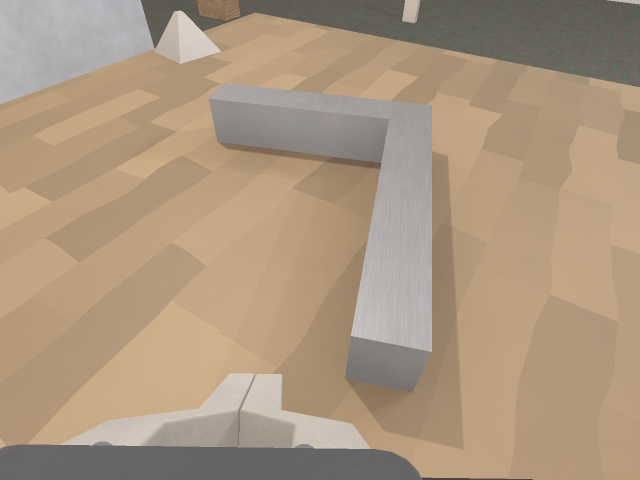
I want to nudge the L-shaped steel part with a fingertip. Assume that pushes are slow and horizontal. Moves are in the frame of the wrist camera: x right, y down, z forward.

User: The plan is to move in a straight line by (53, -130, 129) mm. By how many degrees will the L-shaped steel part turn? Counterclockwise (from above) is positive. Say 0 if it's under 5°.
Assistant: 0
